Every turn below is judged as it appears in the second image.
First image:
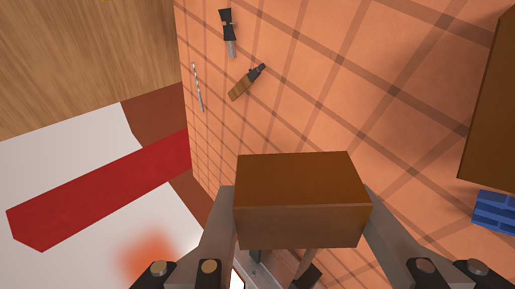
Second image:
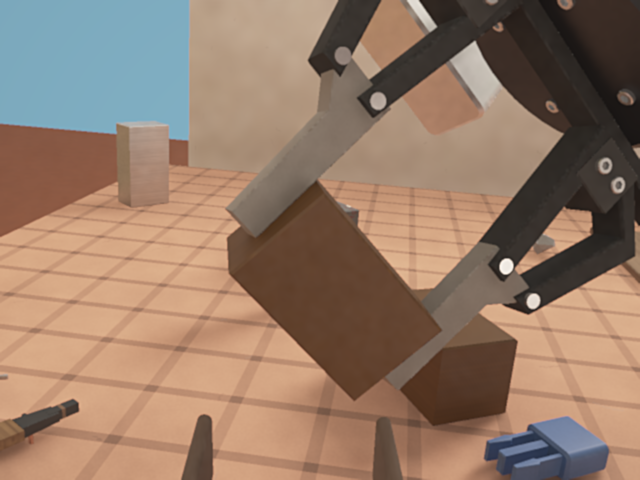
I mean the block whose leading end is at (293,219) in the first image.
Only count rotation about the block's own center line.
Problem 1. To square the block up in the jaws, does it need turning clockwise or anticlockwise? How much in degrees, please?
0.0 deg
